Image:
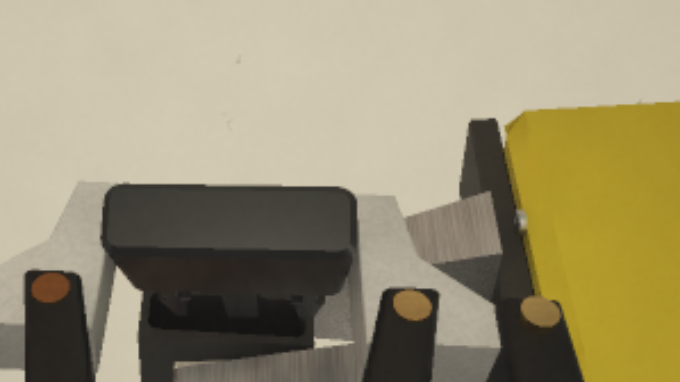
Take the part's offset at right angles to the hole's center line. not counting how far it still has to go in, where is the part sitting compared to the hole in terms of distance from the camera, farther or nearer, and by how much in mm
nearer, 1 mm
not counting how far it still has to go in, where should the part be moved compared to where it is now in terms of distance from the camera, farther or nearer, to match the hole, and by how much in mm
farther, 1 mm
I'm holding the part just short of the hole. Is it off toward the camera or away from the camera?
It's off toward the camera.
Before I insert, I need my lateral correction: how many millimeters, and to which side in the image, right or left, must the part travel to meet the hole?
3 mm, left
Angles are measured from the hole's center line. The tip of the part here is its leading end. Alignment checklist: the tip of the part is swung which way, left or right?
right
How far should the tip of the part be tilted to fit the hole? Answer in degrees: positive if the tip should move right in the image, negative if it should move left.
-4°
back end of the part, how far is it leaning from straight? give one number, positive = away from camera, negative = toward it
-22°
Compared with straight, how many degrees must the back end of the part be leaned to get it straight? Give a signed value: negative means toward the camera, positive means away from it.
+22°
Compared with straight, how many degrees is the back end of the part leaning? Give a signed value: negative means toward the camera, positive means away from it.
-22°
